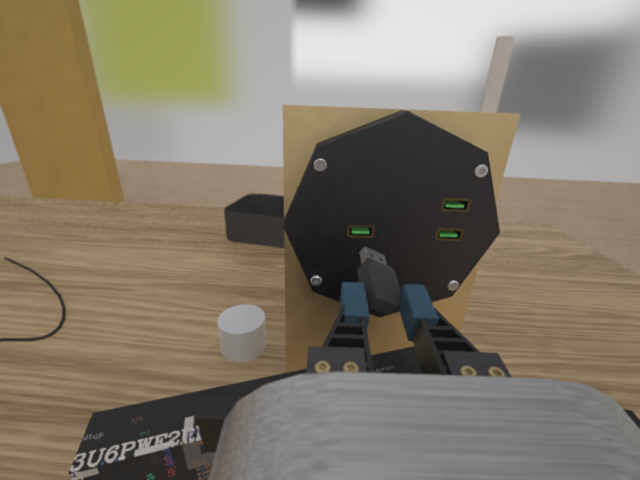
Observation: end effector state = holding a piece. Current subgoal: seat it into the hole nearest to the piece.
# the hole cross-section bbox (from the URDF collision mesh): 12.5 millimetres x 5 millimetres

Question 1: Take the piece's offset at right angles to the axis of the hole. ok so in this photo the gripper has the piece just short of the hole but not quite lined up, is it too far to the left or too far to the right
too far to the right

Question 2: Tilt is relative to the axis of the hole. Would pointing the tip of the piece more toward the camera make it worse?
Yes

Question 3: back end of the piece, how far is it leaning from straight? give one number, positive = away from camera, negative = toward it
+11°

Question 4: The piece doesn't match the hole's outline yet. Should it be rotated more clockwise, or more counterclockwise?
It should be rotated more counterclockwise.

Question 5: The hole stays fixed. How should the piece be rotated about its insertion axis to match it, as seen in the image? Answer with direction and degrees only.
counterclockwise 26 degrees

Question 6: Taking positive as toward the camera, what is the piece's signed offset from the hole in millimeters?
-4.1 mm

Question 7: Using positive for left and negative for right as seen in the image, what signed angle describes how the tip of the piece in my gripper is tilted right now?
-3°

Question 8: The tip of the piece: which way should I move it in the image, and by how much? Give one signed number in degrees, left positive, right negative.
3°

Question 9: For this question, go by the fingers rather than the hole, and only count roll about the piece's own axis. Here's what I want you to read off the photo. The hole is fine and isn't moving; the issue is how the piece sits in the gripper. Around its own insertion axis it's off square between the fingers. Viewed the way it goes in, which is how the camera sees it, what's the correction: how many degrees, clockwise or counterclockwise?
26 degrees counterclockwise

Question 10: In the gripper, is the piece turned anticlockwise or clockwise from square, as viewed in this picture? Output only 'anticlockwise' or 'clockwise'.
clockwise

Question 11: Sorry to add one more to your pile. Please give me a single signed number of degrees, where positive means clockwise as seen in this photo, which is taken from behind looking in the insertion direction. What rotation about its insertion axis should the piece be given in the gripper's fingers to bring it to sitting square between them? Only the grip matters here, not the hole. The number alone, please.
-26
